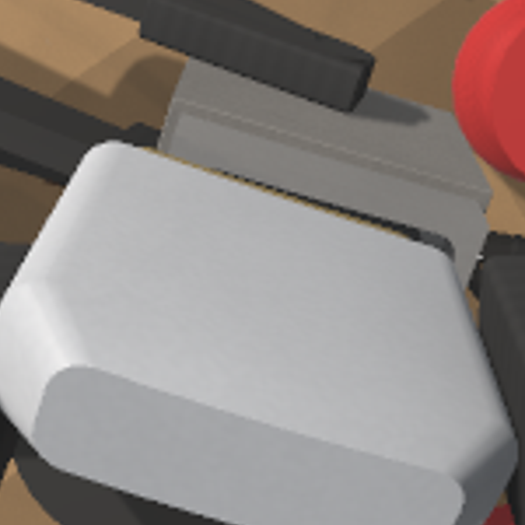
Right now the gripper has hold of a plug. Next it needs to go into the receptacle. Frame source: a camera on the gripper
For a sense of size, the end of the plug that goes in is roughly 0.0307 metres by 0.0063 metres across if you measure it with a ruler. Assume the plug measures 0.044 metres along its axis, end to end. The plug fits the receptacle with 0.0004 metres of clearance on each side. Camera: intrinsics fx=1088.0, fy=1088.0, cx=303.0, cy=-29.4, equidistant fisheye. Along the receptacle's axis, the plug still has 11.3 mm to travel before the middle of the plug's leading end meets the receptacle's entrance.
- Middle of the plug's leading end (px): (264, 219)
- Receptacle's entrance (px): (317, 231)
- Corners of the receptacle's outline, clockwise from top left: (189, 160), (462, 240), (440, 295), (171, 218)
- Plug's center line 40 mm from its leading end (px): (251, 442)
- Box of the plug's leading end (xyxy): [114, 145, 413, 287]
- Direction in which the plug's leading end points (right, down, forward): [-0.01, -0.15, 0.99]
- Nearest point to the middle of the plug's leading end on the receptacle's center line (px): (320, 273)
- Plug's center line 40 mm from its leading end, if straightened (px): (251, 442)
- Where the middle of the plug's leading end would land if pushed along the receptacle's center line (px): (267, 180)
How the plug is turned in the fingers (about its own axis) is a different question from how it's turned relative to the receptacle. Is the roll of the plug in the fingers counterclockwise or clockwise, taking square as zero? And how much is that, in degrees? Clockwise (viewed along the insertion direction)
Clockwise, 19°
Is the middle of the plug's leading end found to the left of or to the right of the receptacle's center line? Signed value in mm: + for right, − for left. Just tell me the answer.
-5.5
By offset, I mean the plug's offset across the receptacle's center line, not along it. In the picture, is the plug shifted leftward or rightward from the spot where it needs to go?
It's shifted leftward.
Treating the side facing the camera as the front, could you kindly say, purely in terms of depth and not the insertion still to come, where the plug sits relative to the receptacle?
In front of it
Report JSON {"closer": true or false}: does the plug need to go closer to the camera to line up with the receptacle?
{"closer": false}
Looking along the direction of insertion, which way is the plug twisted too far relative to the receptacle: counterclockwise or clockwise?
clockwise
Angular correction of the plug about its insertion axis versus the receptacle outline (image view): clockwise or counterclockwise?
counterclockwise
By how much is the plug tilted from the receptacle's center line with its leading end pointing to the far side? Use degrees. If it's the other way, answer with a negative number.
0
